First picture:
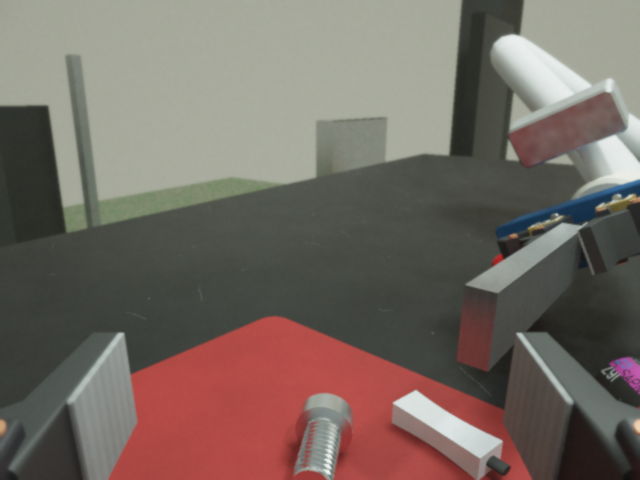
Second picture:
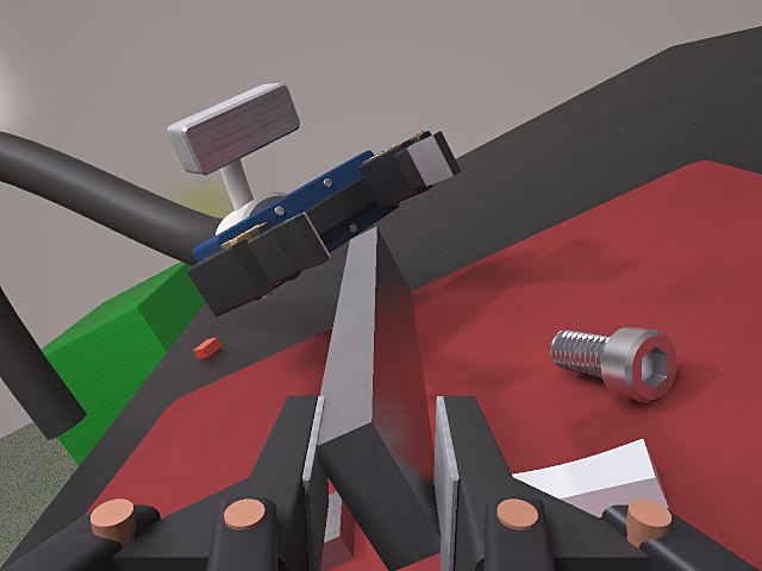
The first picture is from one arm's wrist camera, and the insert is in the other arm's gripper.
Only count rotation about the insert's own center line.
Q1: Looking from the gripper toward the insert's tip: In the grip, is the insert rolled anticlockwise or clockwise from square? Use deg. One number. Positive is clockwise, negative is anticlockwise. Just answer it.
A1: -27.1
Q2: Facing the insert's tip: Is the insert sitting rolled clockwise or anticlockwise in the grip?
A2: Clockwise
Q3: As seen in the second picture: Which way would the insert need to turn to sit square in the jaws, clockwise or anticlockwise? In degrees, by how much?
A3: 27.1 deg clockwise
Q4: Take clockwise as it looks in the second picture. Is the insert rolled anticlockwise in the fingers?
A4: Yes
